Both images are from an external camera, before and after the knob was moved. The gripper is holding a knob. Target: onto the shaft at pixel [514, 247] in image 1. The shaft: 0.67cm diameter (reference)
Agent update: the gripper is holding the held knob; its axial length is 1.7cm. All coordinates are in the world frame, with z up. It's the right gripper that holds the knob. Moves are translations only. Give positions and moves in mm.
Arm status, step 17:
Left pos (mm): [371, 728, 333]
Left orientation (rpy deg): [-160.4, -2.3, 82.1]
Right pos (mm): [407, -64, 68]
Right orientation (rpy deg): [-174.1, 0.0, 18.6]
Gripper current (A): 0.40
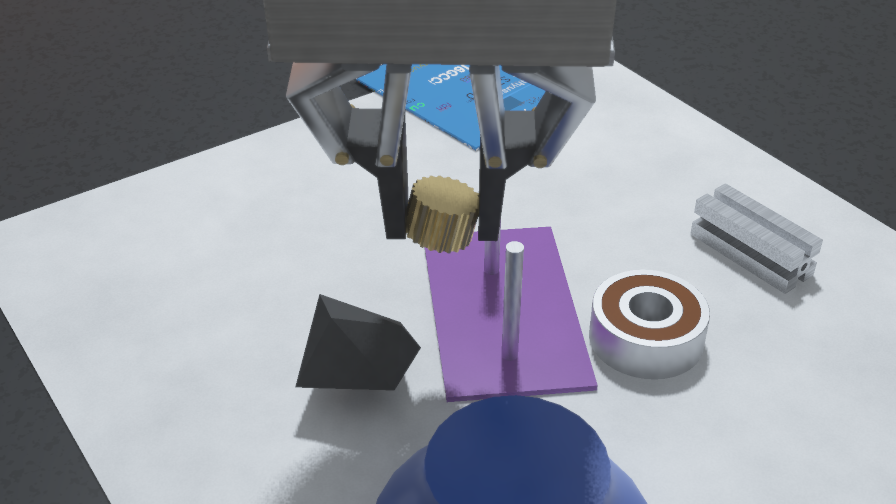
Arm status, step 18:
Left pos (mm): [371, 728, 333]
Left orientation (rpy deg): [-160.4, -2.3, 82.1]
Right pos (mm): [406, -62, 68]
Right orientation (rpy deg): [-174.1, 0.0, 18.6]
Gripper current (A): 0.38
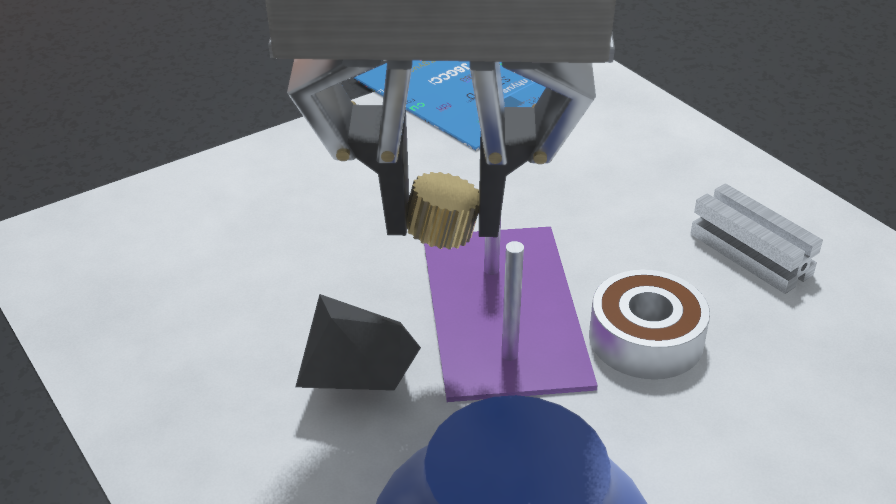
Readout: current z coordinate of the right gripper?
68 mm
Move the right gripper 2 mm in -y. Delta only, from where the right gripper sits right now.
[0, -2, 0]
